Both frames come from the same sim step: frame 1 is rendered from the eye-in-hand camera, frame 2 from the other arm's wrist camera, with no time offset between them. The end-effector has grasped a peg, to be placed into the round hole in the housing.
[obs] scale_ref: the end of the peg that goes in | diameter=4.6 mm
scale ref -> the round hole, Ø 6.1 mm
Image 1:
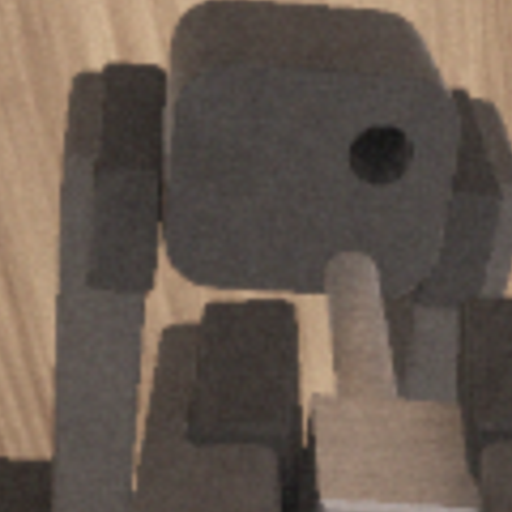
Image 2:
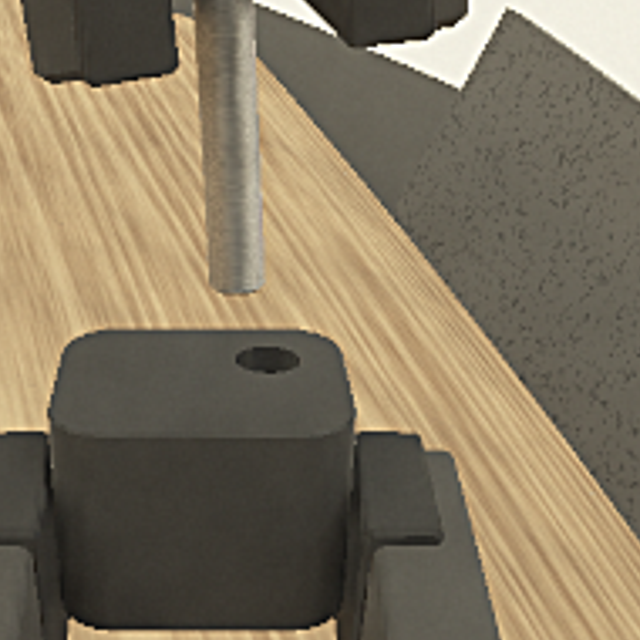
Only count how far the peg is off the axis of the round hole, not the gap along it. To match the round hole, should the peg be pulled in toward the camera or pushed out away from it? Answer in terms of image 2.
Pushed out
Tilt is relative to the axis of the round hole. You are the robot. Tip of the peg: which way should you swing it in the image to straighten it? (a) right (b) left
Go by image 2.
b
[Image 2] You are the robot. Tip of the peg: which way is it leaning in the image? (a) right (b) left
a
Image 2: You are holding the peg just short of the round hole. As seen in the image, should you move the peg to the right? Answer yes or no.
Yes
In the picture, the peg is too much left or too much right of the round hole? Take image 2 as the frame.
Too much left
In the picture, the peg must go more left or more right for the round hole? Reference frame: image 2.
More right
